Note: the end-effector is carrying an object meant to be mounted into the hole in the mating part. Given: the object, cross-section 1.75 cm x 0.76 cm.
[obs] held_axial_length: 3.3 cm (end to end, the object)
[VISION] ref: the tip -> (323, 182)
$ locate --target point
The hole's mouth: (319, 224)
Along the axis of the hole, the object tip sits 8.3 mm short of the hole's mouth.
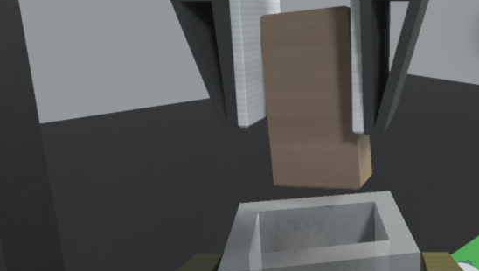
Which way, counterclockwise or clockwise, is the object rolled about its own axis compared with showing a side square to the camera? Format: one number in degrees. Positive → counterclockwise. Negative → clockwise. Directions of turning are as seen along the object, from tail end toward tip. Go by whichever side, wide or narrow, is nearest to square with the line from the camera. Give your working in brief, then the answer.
Across its tip, its midline runs from (286, 181) to (364, 183)
Square to the camera, that would run from (281, 187) to (365, 177)
So it's rolled about 24° clockwise
Final answer: -24
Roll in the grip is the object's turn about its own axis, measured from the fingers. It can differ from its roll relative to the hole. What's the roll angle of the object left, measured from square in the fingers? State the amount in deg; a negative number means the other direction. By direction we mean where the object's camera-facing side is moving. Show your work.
Across its tip, its midline runs from (286, 181) to (364, 183)
Square in the fingers, that would run from (284, 182) to (364, 182)
So it's rolled about 5° left
Final answer: 5
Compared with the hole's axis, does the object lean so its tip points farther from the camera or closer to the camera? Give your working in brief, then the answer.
If it were straight, the object would be seen about 66° from end-on
It's seen about 72° from end-on
Its tail end leans 72 - 66 = 6° farther from the camera, so its tip points closer to the camera
Final answer: Closer
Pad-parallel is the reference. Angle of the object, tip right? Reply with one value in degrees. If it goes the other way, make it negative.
5
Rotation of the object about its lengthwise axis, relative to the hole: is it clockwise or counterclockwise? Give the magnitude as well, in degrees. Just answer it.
Clockwise, 25°
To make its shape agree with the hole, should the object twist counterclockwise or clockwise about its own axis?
Counterclockwise
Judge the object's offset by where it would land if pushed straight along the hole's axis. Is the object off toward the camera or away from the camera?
away from the camera
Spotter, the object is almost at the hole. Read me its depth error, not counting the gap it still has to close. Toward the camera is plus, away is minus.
-1.1 mm
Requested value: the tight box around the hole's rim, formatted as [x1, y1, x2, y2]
[248, 201, 389, 254]
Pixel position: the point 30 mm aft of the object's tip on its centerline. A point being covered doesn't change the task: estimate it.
(310, 27)
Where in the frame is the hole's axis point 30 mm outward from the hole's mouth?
(314, 72)
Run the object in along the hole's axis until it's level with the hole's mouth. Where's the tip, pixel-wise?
(325, 221)
